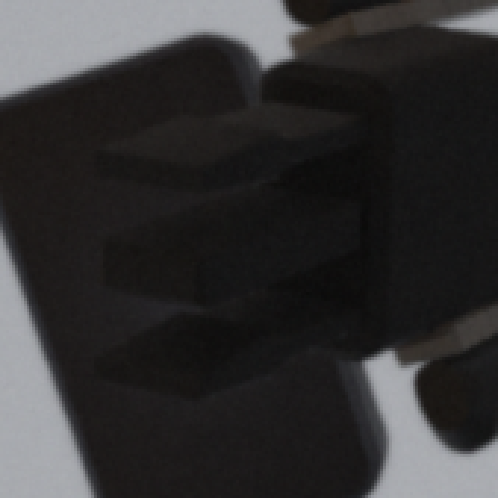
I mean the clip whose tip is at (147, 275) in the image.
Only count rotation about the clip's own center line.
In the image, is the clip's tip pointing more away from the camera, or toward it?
Toward
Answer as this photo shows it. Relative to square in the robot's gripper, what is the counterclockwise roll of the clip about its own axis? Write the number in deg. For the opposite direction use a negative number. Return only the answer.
-24.0
